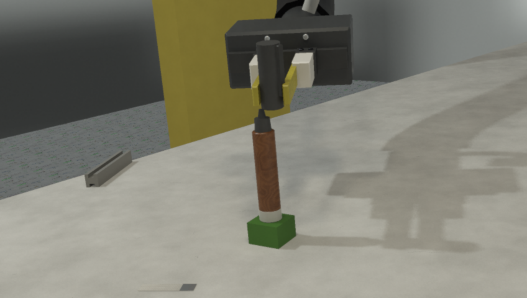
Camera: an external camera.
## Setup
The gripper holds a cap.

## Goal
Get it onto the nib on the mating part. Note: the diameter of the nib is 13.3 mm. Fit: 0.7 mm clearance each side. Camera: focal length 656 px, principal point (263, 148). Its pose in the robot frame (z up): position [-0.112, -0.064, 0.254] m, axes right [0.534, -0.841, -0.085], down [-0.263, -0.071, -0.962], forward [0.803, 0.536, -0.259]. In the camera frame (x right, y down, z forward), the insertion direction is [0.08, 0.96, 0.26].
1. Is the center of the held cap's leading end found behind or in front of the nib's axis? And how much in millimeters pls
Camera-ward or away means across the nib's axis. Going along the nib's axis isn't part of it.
Unclear from this view: somewhere between 15.0 mm in front and 1.0 mm behind. I'd look again from closer, or from another side.
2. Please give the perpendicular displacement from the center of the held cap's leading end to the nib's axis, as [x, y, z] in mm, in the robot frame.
[-3.9, 8.1, 0.0]
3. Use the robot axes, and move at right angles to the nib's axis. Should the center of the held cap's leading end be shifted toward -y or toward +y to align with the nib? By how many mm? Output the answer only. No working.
+y, 8.1 mm
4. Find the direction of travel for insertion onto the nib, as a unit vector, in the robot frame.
[0.00, 0.00, -1.00]
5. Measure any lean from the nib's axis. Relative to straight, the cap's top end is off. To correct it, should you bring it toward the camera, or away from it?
away
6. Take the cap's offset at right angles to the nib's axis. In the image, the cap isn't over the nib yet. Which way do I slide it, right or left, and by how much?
Left, 8.9 mm
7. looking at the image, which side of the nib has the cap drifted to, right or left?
right
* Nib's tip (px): (261, 109)
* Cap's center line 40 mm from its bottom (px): (268, 55)
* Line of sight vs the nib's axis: 78°
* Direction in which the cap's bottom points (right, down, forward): [0.08, 0.93, 0.37]
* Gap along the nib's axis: 1.1 mm
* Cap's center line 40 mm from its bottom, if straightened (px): (268, 54)
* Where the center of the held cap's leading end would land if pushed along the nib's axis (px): (272, 108)
